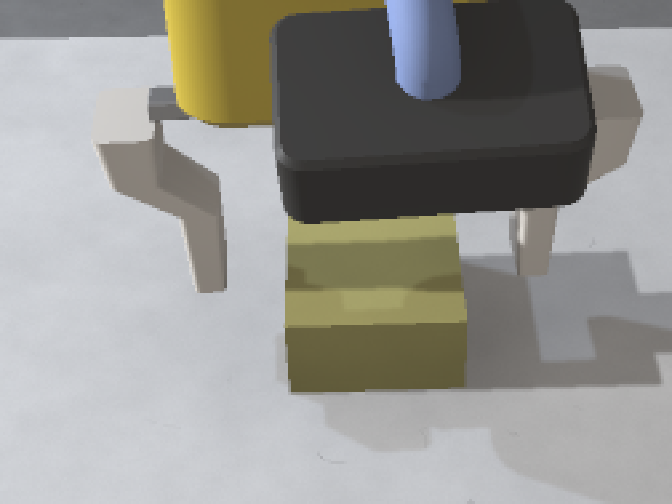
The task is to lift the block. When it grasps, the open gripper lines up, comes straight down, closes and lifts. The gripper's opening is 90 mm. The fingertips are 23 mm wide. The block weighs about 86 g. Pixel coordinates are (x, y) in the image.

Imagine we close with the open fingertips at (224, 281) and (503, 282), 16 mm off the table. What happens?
It's held firmly, and lifts cleanly.
